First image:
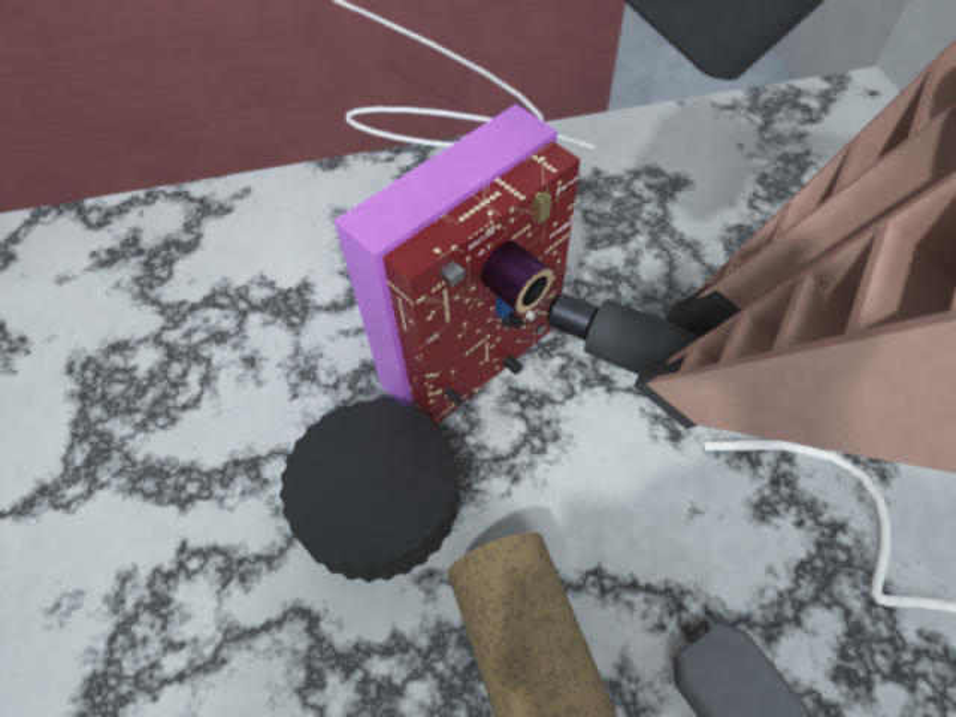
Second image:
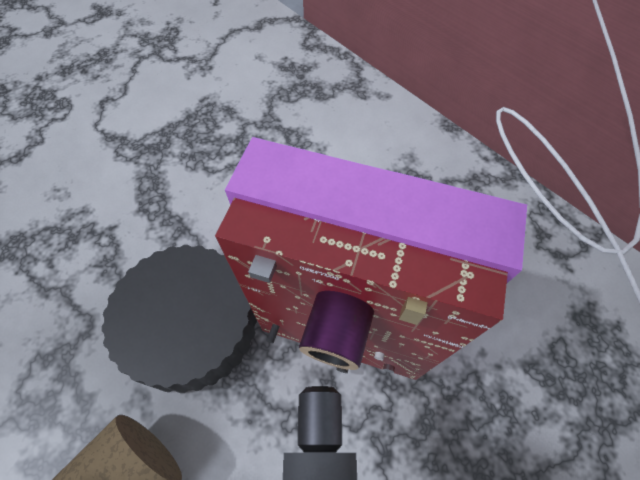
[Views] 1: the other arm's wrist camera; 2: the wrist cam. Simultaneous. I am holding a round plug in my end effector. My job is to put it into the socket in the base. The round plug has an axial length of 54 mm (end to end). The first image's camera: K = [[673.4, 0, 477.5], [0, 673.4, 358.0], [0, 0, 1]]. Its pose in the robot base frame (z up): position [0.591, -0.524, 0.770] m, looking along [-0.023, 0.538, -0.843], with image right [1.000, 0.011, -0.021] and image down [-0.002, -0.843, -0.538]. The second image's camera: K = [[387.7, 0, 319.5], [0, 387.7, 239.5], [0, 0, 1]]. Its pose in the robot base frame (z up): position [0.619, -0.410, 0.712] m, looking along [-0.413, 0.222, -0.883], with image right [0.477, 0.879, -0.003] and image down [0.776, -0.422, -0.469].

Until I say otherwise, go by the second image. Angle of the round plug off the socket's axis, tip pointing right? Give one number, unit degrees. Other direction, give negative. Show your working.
Tip at (319, 388)
10 mm back along its center line: (319, 433)
If it were straight, that would be at (307, 431)
The difference has a component of 13.0 px right
At about 4.29 px/mm, that's 13.0 / 4.29 = 3.0 mm
Its tail end leans asin(3.0 / 10) = 17° that way, so its tip points left
So: -17
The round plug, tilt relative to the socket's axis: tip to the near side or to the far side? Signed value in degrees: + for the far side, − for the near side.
2
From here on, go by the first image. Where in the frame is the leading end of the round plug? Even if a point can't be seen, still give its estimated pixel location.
(552, 307)
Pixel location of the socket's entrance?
(534, 291)
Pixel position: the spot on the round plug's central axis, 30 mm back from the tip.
(648, 347)
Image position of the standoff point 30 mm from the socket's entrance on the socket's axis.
(612, 352)
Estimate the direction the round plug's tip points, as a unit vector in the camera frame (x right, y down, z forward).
[-0.87, -0.39, 0.29]
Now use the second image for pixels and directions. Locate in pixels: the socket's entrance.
(328, 358)
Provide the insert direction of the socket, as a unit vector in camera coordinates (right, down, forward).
[0.30, -0.84, 0.45]
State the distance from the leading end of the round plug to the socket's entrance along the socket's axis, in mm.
7.2 mm
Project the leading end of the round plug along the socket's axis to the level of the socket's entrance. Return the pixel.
(328, 359)
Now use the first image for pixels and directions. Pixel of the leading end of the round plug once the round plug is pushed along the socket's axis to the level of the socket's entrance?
(534, 293)
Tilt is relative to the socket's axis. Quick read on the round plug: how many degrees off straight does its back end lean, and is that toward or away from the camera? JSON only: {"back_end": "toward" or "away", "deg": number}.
{"back_end": "away", "deg": 8}
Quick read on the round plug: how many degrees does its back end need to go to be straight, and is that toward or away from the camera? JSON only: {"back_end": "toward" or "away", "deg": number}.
{"back_end": "toward", "deg": 8}
